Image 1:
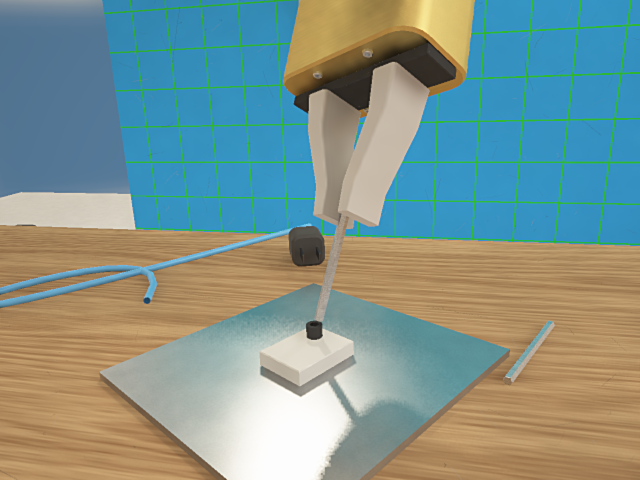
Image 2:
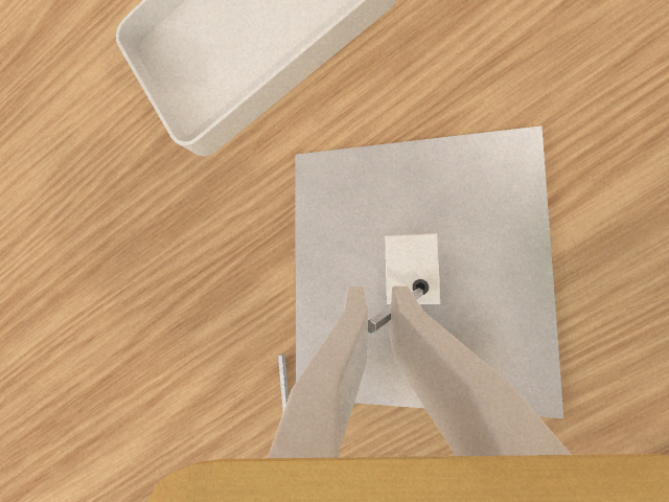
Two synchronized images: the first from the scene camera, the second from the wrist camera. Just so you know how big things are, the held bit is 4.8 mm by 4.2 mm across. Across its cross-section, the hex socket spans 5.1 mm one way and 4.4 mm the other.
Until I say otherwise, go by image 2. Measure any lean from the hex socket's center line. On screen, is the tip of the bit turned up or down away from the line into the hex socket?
up
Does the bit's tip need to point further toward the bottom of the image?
Yes
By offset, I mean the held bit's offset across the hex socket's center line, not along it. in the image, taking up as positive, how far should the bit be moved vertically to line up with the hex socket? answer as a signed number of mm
+3 mm
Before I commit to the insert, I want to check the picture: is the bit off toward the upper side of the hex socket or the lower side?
It's off toward the lower side in the picture.
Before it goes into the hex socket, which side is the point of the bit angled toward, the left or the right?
It's angled toward the right.
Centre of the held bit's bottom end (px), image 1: (318, 319)
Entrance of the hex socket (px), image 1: (314, 324)
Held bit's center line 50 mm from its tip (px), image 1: (340, 231)
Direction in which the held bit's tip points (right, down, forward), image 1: [-0.22, 0.92, 0.34]
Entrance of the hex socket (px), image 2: (420, 287)
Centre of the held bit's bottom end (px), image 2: (419, 292)
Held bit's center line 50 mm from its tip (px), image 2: (390, 312)
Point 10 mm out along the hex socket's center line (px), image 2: (420, 287)
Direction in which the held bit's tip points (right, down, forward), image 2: [0.45, -0.06, 0.89]
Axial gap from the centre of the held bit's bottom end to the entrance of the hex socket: 2 mm
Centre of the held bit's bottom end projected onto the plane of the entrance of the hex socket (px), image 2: (419, 292)
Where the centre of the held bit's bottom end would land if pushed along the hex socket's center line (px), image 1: (318, 323)
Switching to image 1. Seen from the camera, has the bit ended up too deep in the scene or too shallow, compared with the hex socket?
Too deep
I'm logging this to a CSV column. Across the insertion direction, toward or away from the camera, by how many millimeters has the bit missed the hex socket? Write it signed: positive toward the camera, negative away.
-1
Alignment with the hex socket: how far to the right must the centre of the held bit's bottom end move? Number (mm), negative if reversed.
-2
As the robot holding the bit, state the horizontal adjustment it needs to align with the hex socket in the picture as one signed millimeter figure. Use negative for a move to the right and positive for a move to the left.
+2 mm
